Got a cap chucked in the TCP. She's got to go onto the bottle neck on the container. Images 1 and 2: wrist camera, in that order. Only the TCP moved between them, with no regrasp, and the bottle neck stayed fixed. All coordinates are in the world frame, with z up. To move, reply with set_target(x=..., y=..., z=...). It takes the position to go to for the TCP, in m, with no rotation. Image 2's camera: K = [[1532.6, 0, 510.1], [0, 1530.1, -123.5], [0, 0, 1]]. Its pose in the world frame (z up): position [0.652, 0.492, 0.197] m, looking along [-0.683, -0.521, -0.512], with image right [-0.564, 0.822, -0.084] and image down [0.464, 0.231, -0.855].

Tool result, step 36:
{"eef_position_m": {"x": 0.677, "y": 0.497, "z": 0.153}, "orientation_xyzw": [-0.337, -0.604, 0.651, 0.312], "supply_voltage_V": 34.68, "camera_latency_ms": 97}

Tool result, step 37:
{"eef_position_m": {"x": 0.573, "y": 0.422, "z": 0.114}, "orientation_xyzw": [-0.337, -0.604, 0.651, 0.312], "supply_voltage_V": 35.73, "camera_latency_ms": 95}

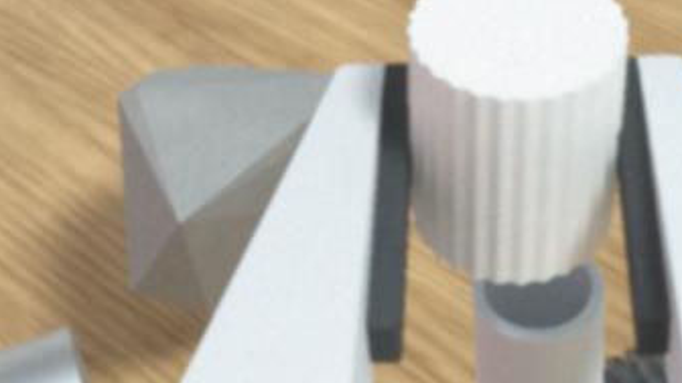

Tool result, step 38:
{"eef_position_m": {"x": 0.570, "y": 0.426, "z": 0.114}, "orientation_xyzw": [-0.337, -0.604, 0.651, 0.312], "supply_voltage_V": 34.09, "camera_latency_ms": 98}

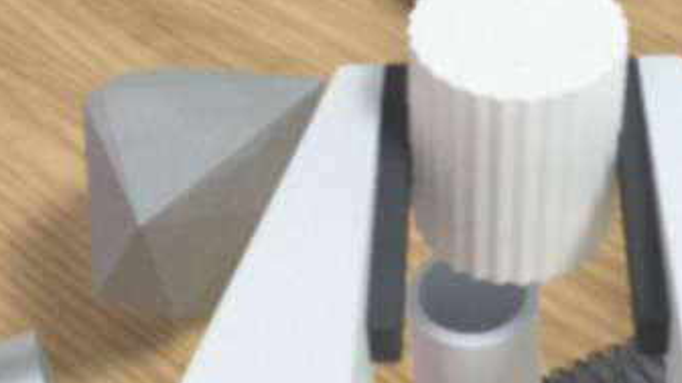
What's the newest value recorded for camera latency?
98 ms
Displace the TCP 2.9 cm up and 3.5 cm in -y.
set_target(x=0.570, y=0.391, z=0.143)
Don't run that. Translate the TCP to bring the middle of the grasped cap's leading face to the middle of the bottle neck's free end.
set_target(x=0.572, y=0.422, z=0.104)
